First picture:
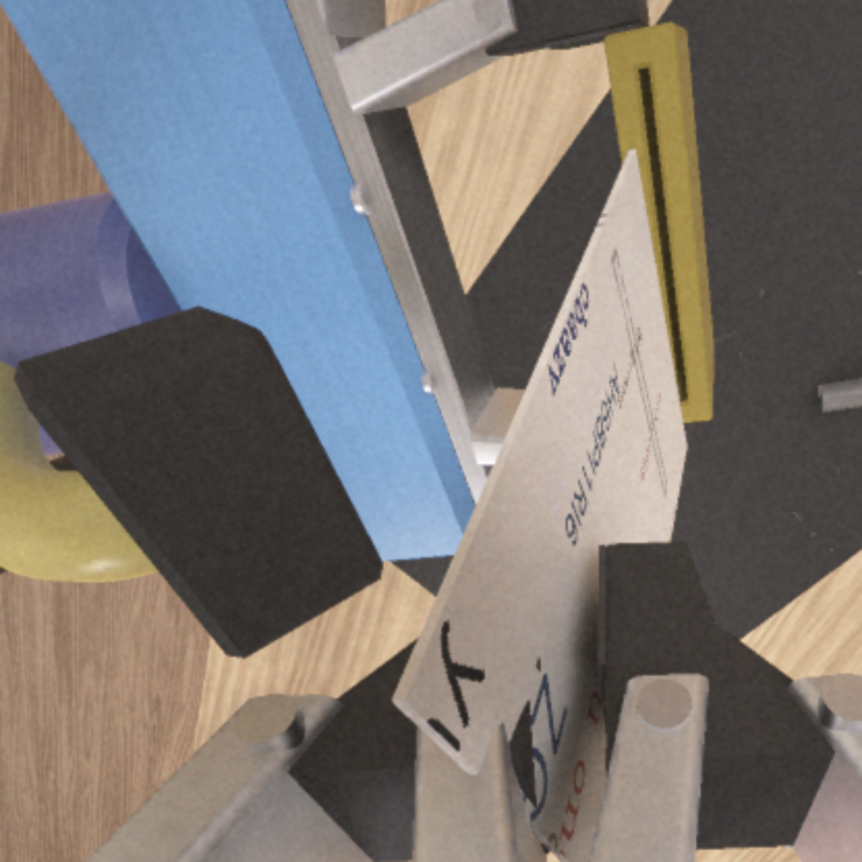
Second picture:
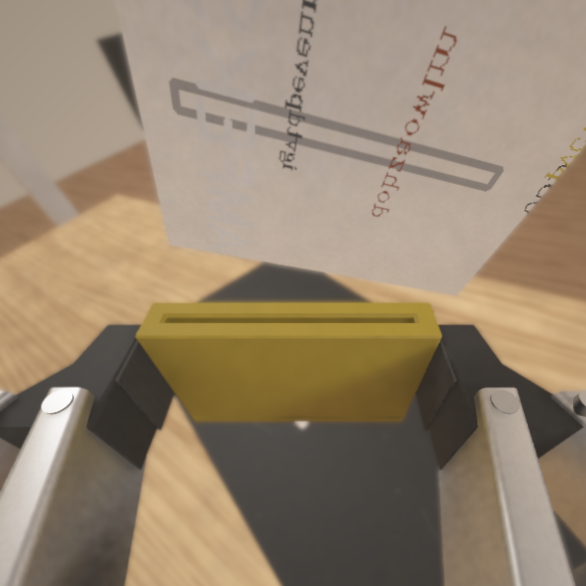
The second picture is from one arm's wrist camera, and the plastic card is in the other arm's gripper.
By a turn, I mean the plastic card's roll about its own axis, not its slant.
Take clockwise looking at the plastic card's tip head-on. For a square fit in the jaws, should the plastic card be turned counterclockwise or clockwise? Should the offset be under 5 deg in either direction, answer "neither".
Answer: Counterclockwise
